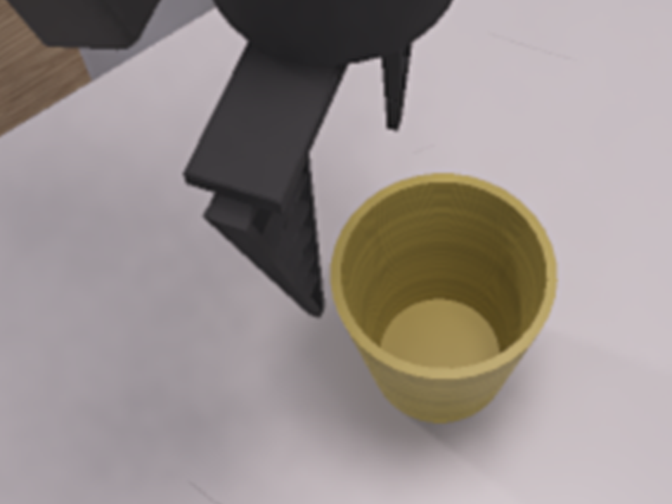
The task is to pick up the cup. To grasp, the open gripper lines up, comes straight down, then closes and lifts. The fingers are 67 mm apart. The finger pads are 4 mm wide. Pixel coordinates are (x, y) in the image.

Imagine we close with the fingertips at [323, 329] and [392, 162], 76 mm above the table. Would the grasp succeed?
No.
